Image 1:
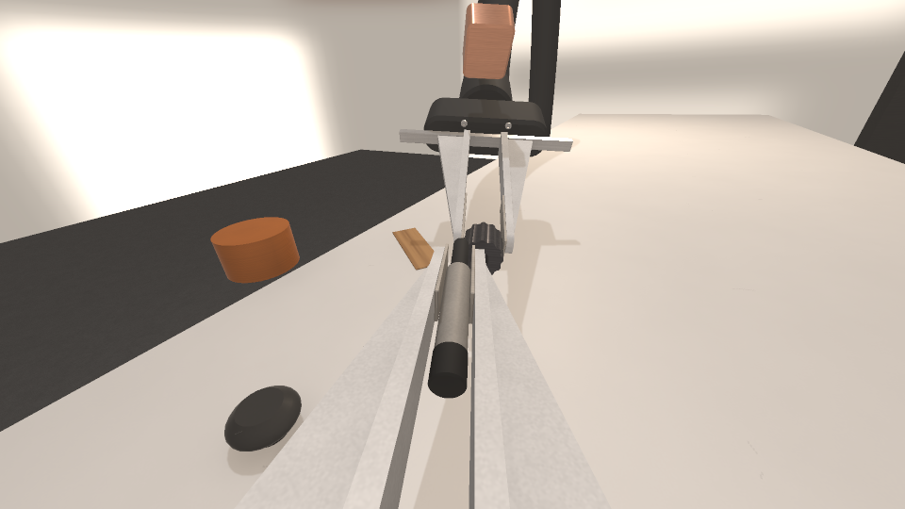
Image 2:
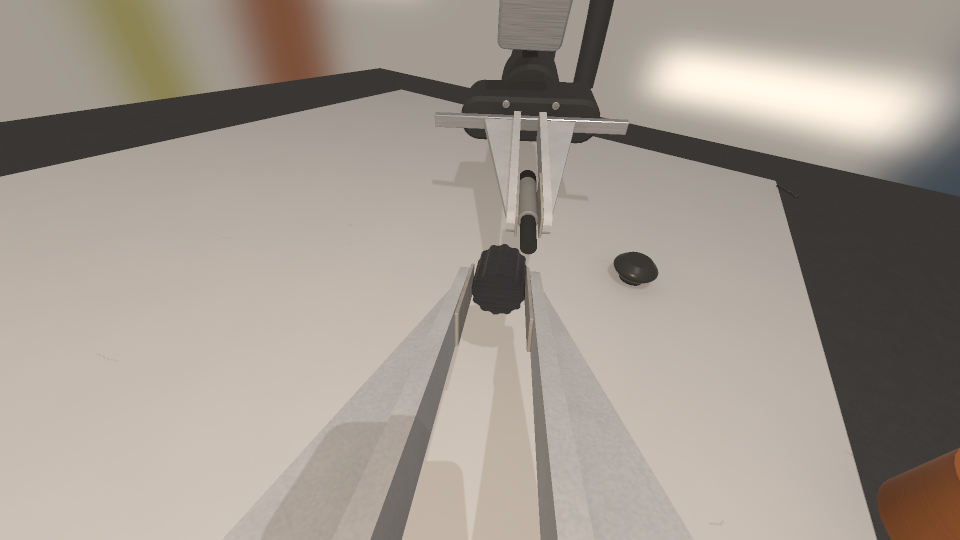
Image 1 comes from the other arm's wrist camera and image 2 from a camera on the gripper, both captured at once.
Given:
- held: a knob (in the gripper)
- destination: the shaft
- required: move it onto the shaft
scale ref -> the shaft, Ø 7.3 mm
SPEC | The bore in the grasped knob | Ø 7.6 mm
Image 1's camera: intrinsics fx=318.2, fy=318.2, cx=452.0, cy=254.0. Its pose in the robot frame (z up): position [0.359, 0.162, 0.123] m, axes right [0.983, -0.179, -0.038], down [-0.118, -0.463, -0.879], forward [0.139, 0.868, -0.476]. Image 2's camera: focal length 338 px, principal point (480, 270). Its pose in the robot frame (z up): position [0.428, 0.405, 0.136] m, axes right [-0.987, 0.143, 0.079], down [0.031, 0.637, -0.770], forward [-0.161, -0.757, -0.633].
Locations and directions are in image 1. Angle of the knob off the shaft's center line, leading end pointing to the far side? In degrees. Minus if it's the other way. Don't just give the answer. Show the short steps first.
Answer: Leading end at (481, 259)
20 mm back along its center line: (483, 239)
If it were straight, that would be at (481, 240)
The difference has a component of 0.2 px to the near side
At about 1.62 px/mm, that's 0.2 / 1.62 = 0.1 mm
Its rear end leans asin(0.1 / 20) = 0° that way
=> 0

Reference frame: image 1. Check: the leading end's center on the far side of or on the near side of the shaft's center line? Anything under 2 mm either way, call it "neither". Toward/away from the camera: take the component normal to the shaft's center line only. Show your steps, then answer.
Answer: Image 1: leading end at (481, 259), shaft at (461, 244)
Image 2: leading end at (502, 264), shaft at (528, 247)
Let g be the gap along the axis, d the offset away from image 1's camera, and s the offset to the right in image 1
s ≈ 10.1 mm
In image 1 it looks -6.3 mm out along the axis: 0.49 g - 0.87 d + 0.06 s = -6.3
In image 2 it looks 7.3 mm out along the axis: 0.54 g + 0.84 d - 0.12 s = 7.3
Solving: g = 1.8 mm, d = 9.0 mm
=> far side
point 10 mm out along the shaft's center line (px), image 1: (462, 234)
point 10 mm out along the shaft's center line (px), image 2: (528, 260)
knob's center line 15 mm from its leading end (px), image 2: (498, 286)
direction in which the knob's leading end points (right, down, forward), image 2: [0.15, -0.58, 0.80]
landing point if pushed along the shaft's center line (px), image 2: (502, 262)
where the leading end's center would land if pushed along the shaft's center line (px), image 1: (481, 261)
